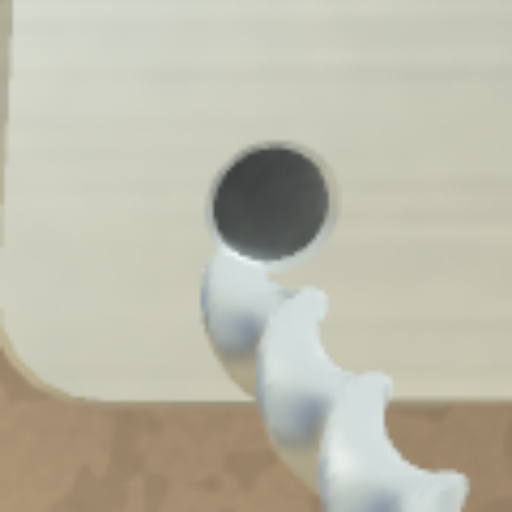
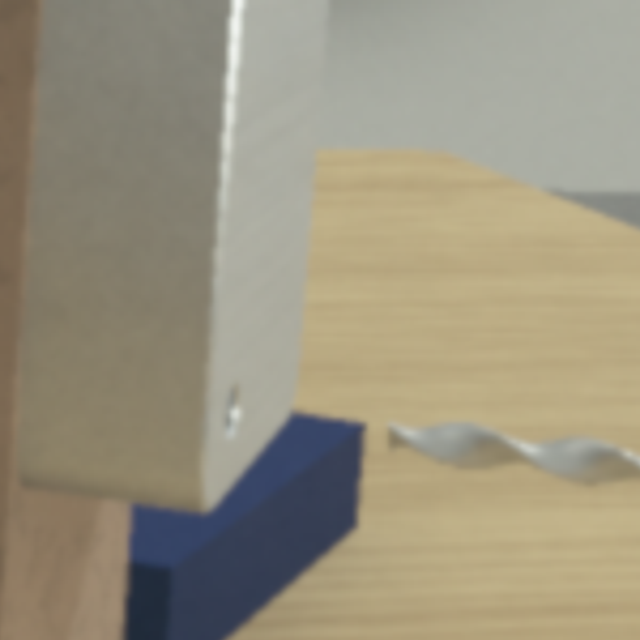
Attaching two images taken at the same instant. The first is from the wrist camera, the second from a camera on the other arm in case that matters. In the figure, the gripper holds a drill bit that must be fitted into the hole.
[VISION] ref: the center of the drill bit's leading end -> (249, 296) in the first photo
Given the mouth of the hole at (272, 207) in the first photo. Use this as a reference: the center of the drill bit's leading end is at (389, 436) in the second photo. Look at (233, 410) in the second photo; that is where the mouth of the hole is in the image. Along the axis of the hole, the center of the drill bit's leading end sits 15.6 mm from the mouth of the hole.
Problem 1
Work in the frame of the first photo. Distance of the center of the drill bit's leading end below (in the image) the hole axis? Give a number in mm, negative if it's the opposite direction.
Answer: 0
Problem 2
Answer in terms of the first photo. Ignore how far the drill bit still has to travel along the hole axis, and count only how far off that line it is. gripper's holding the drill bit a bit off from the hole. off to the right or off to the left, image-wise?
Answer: to the left
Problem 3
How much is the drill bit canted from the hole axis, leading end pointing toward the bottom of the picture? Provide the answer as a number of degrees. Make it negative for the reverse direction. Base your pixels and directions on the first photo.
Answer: 0.0
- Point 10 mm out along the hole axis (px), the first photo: (321, 270)
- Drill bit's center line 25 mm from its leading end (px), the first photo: (396, 506)
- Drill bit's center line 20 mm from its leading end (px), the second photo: (609, 464)
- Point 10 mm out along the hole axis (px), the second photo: (337, 423)
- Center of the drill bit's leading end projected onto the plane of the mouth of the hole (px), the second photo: (224, 414)
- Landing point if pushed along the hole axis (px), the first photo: (179, 196)
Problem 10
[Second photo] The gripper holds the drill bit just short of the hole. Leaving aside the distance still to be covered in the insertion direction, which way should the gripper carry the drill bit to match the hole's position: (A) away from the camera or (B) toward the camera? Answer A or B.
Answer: A
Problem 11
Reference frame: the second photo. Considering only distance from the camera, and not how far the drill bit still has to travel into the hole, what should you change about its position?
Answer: Move it farther from the camera
